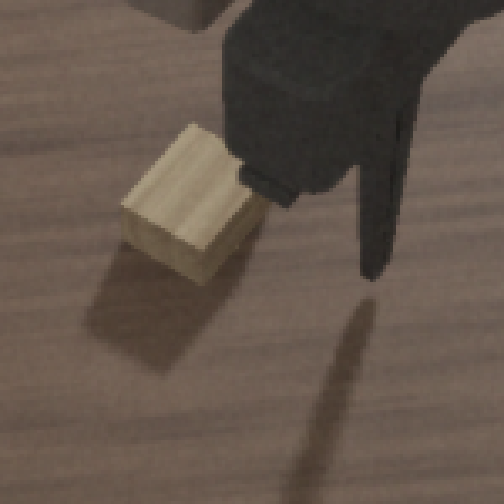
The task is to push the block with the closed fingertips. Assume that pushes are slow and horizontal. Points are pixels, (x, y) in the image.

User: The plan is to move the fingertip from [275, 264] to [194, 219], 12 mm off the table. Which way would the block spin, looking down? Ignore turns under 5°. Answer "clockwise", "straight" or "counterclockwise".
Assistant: clockwise

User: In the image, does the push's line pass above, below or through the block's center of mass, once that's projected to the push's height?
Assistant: Below it

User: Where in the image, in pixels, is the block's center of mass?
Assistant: [197, 203]
